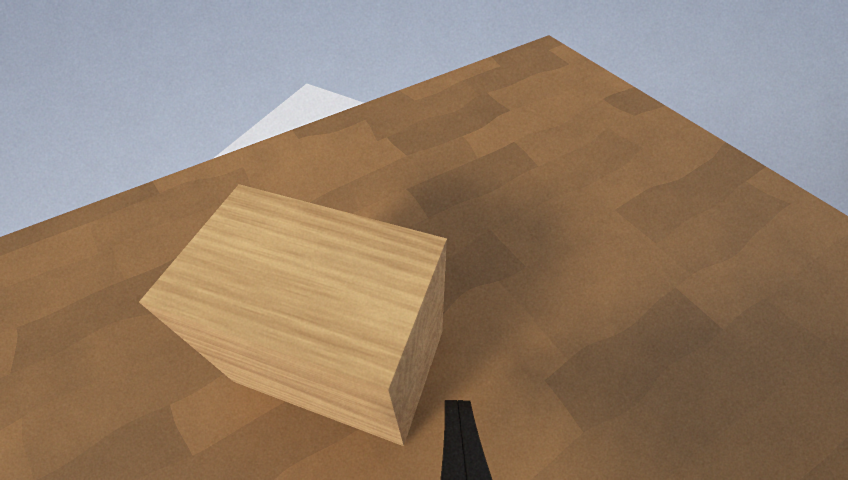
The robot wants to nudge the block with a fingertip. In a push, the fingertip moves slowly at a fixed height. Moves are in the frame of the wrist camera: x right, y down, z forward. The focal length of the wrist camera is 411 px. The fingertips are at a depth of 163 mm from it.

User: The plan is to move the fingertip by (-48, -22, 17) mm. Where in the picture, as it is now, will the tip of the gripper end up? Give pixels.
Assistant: (344, 340)

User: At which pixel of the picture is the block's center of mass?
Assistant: (324, 320)

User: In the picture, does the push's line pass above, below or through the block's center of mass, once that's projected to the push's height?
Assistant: Through it

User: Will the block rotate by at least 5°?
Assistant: No.
